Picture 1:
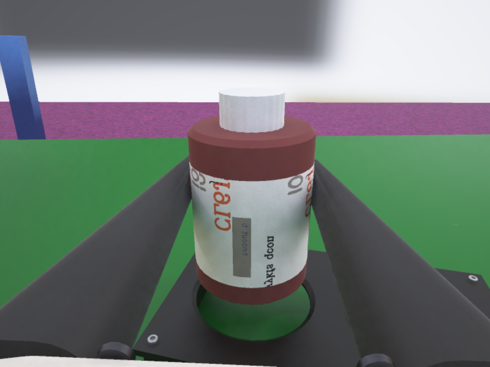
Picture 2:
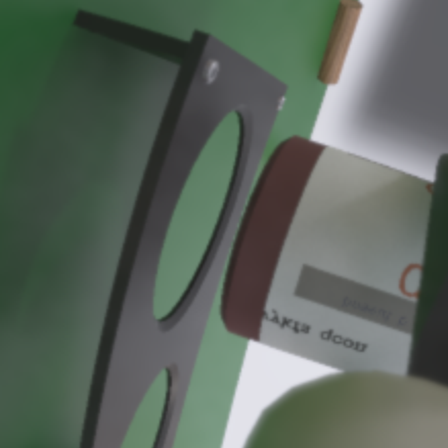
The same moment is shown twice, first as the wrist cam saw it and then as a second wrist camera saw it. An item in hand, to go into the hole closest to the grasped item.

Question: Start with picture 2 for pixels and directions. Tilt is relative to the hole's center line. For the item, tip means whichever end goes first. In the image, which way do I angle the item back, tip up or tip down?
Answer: Tip up
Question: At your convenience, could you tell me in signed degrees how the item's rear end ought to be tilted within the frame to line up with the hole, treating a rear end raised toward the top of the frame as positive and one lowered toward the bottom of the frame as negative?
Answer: -2°
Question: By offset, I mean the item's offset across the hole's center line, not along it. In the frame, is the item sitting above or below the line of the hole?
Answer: Above
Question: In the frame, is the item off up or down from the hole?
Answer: up
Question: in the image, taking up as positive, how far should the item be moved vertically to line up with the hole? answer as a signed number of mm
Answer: -1.4 mm
